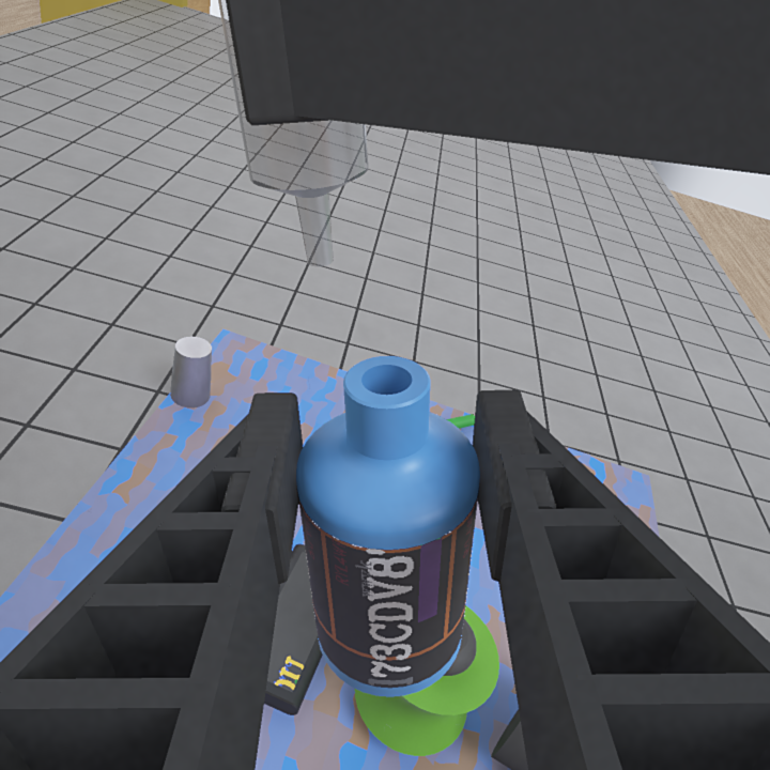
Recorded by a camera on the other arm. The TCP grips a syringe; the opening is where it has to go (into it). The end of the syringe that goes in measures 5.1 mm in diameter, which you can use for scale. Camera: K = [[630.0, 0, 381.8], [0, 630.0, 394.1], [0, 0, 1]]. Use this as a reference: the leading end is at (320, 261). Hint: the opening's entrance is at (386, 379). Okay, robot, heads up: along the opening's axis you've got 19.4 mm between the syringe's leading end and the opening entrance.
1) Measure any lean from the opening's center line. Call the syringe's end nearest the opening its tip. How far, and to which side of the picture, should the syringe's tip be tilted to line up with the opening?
3° to the left
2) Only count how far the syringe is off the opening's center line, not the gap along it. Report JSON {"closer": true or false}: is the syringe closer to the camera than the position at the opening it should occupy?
{"closer": false}
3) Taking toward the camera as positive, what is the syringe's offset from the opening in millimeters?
-5.6 mm
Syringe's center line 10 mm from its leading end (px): (312, 197)
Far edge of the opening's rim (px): (385, 364)
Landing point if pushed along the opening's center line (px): (328, 362)
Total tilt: 4°
